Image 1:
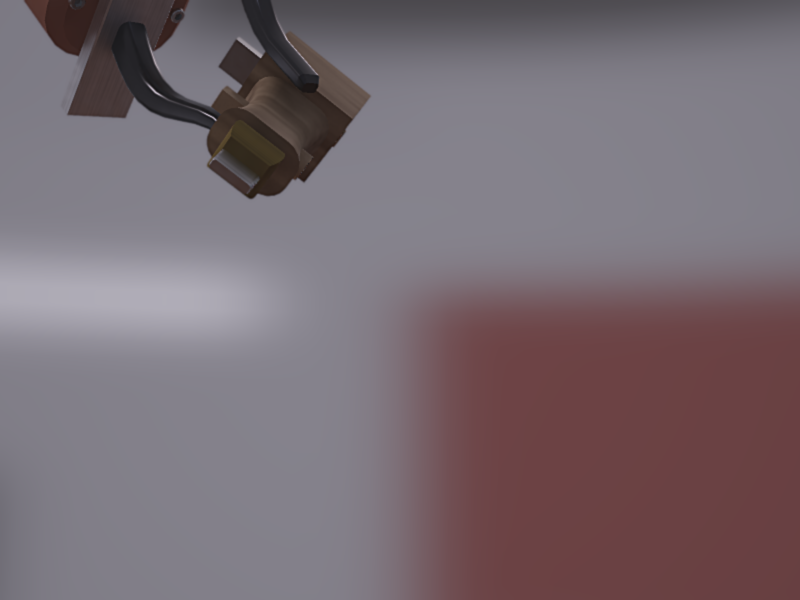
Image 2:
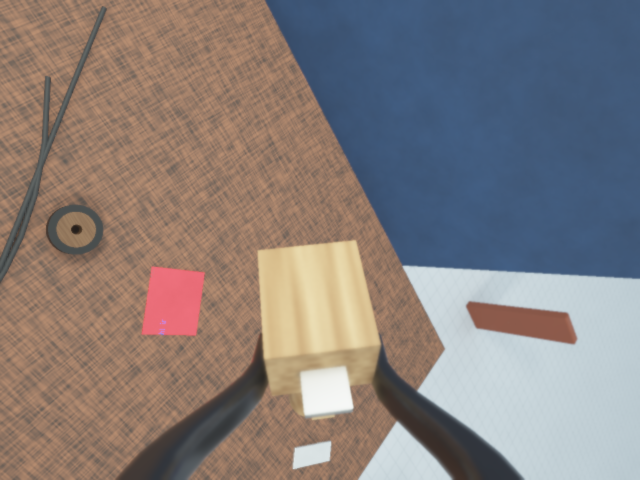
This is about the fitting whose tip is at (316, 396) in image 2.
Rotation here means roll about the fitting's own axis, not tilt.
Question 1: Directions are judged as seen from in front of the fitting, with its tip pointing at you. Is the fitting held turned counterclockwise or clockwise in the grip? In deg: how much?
8 degrees clockwise
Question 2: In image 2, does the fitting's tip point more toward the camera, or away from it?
Away
